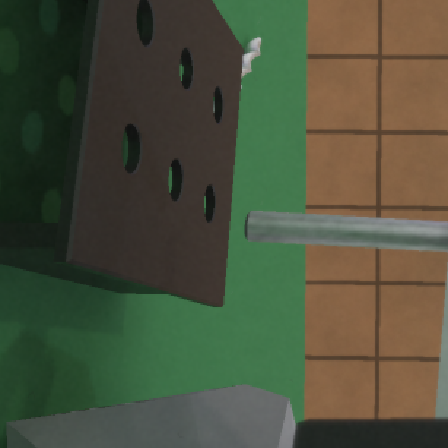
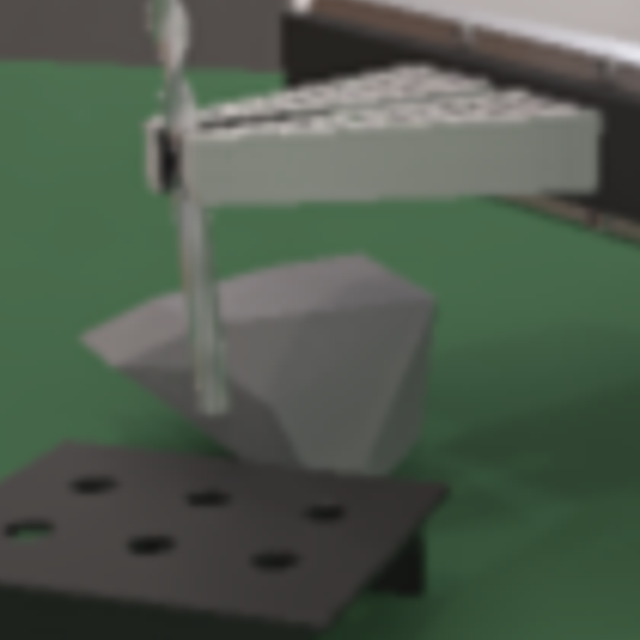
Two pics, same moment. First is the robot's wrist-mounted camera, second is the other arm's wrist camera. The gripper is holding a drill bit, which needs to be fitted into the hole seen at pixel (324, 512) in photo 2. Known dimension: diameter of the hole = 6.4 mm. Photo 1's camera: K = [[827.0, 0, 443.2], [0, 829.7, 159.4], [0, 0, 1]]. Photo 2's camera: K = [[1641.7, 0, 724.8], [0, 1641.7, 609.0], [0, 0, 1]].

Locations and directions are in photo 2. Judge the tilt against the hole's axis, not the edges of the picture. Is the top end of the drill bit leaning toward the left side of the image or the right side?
Left side
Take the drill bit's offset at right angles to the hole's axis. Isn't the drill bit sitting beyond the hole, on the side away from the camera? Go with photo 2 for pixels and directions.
Yes
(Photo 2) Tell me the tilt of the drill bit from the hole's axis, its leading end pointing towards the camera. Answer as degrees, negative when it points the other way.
3
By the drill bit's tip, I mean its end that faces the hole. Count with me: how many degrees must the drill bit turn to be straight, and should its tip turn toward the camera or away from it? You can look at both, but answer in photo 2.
3 degrees, away from the camera.
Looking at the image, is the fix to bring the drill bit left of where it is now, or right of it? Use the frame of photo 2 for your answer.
The fix is to bring it right.
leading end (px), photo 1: (247, 225)
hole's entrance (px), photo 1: (132, 148)
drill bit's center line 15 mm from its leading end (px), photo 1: (346, 231)
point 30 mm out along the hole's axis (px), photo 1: (361, 150)
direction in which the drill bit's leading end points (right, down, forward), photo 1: [-1.00, -0.06, -0.04]
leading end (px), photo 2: (215, 412)
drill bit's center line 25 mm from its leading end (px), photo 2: (194, 241)
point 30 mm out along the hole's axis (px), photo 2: (315, 309)
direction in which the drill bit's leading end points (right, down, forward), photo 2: [0.00, 0.92, 0.39]
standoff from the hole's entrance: 11.0 mm
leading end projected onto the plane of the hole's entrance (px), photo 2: (221, 481)
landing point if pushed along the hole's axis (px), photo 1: (174, 225)
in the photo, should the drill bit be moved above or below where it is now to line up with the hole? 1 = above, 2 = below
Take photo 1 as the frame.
1
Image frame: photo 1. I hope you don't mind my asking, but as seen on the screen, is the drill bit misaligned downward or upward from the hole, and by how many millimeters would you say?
Downward, 10.6 mm
